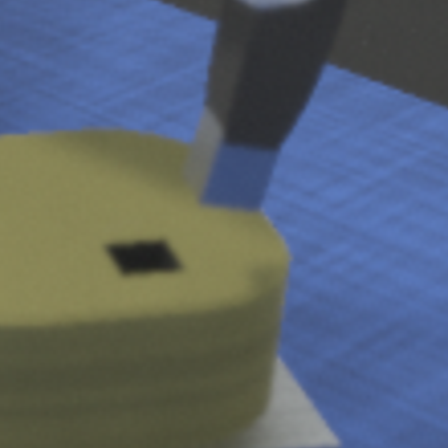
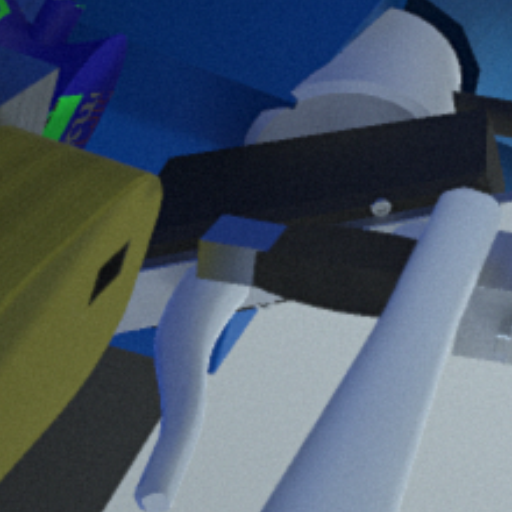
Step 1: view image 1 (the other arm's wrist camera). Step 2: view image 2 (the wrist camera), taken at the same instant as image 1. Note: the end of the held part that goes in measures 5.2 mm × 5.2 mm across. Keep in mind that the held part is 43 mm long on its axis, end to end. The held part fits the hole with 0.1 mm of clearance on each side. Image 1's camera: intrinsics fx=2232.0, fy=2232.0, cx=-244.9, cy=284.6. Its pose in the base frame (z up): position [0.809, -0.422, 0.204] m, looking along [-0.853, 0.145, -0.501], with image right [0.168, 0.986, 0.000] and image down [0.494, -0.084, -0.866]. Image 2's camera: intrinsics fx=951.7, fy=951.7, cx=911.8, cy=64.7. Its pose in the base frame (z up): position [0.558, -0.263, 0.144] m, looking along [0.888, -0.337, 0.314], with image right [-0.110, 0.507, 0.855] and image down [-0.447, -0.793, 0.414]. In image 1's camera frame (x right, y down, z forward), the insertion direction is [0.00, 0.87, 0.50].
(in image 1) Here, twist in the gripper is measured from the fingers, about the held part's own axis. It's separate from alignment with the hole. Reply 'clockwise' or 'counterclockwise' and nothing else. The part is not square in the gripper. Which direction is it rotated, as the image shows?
clockwise

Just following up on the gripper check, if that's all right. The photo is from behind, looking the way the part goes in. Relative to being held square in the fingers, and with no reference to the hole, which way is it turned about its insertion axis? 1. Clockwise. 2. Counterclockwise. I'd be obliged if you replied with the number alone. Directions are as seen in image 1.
1

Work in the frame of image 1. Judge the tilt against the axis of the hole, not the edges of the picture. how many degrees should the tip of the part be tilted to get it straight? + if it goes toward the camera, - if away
-2°

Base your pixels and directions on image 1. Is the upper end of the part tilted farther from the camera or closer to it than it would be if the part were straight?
farther

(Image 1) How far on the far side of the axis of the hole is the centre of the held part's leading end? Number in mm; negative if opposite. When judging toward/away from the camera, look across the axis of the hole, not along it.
-1

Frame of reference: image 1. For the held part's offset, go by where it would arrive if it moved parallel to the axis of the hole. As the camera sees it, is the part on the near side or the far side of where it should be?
the near side

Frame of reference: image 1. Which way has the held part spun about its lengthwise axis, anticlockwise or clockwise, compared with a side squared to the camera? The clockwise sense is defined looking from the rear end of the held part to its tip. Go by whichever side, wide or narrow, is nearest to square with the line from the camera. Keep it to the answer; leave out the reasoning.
Anticlockwise

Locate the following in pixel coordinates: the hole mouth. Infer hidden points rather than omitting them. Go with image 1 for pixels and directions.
(143, 257)

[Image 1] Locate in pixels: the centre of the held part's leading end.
(219, 194)

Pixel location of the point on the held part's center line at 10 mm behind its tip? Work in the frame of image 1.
(256, 86)

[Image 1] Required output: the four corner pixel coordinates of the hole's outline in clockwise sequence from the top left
(103, 244), (164, 239), (184, 270), (122, 275)

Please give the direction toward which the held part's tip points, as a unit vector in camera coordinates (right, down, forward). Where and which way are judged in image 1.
[-0.19, 0.85, 0.49]

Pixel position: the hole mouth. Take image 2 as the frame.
(109, 271)

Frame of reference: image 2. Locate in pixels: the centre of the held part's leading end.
(208, 245)

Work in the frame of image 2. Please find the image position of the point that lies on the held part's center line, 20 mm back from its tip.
(397, 277)

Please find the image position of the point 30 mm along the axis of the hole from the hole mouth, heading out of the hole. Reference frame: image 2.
(388, 357)

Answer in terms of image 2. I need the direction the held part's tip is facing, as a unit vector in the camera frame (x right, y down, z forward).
[-0.93, -0.24, -0.27]

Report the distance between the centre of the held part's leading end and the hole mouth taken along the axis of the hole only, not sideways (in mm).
7

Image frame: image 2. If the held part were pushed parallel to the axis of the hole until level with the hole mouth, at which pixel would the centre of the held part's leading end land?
(137, 222)

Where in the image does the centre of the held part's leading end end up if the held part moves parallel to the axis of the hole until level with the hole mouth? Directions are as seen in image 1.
(210, 271)
